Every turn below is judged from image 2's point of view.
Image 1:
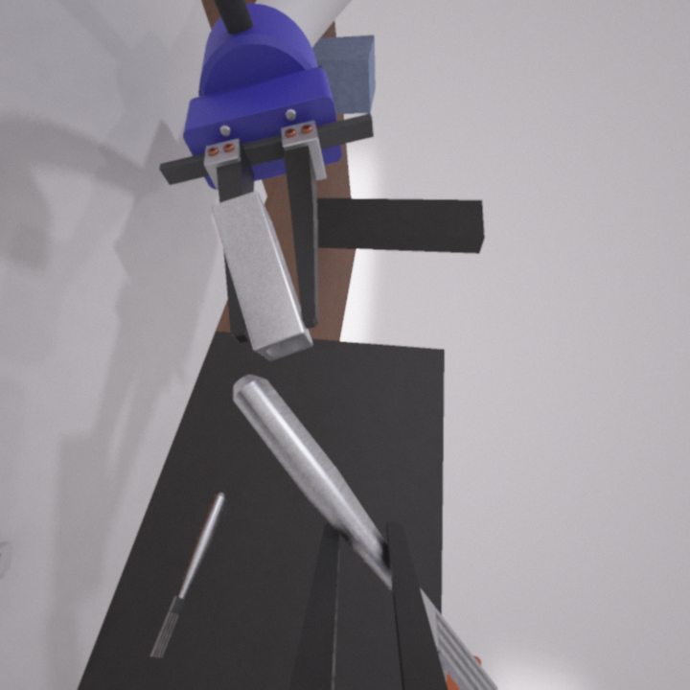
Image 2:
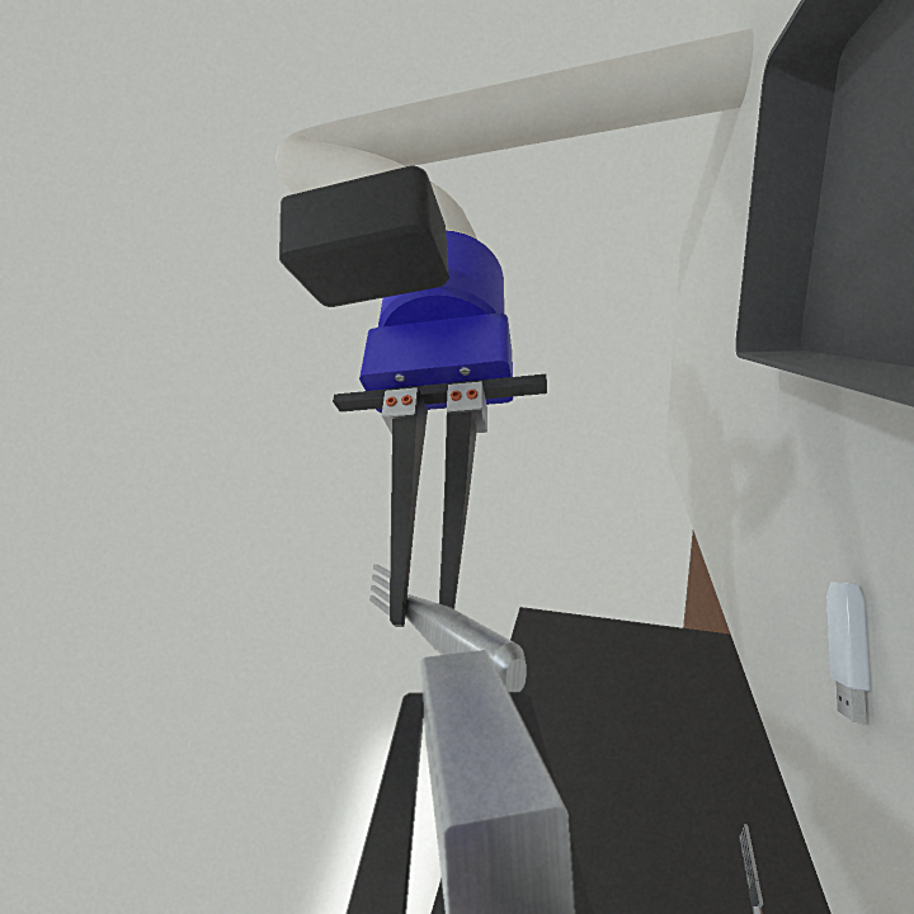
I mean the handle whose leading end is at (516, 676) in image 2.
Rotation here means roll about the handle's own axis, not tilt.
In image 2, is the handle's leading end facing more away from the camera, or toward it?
Toward
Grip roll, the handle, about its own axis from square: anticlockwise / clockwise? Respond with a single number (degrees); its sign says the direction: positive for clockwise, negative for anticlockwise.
11
